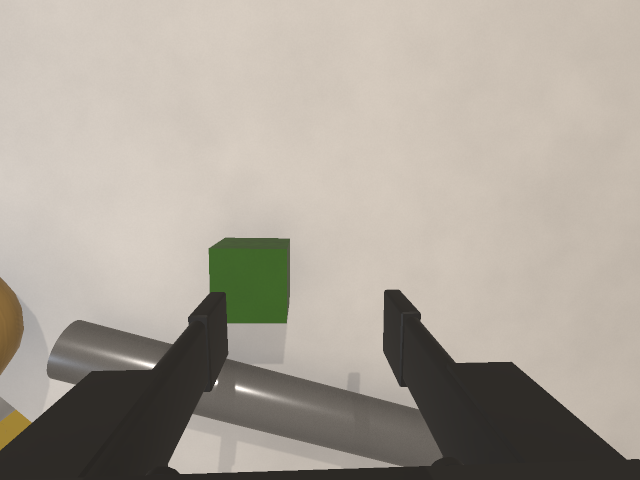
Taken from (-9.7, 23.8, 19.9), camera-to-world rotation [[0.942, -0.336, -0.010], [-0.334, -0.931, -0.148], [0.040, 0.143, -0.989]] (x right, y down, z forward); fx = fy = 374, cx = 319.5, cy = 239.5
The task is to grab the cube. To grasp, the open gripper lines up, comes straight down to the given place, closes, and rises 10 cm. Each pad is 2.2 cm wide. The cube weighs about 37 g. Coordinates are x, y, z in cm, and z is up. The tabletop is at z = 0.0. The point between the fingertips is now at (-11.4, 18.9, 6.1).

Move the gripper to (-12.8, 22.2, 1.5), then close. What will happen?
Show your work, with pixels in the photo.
Open fingertips: (195, 238) and (317, 237)
Their height above the table: 1.5 cm
Way in: clear.
The fingers overlap it by 2.0 cm from their tips.
Width at the pads: 3.4 cm
Once gripped, the pads press on it head-on.
Weight: about 37 g
Center of mass: (253, 277), 1.5 cm horizontally from the middle of where it's gripped
The pads can hold that.
Answer: It's held firmly, and lifts cleanly.
